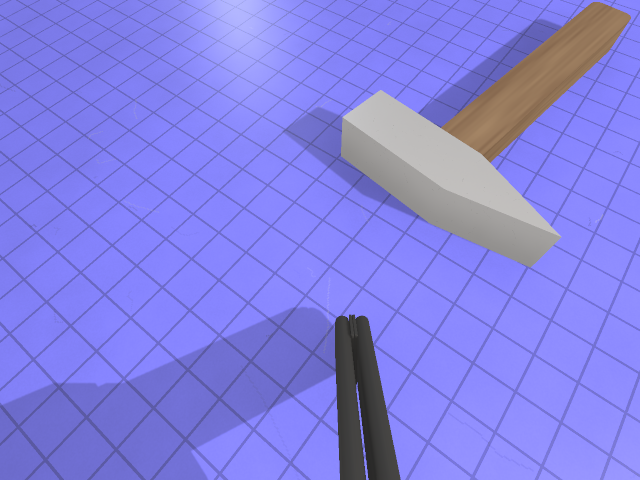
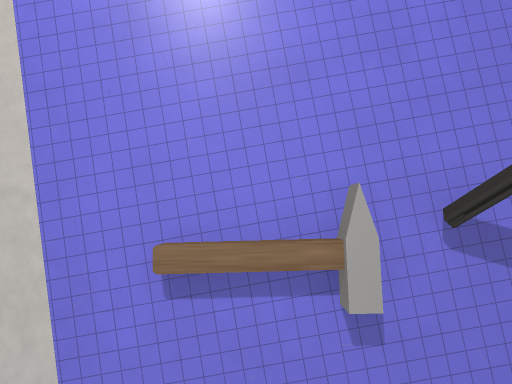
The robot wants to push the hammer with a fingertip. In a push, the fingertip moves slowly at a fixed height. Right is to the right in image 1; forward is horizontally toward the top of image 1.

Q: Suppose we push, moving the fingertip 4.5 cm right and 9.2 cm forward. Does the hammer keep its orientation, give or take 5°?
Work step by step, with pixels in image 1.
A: The push goes from [351, 338] to [430, 164].
In image 1, it goes mostly up.
The center of mass is at [436, 160]. Projected to the push's height, it's at [434, 167].
The push's line passes through the center of mass.
Pushing up, through the center of mass, slides it with almost no turn.
Answer: Yes.

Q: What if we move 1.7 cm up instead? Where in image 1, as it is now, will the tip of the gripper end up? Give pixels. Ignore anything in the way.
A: [353, 325]

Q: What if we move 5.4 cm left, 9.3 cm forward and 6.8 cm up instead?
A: [208, 47]

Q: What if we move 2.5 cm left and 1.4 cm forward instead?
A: [292, 305]

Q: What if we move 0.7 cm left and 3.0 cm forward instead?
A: [332, 272]
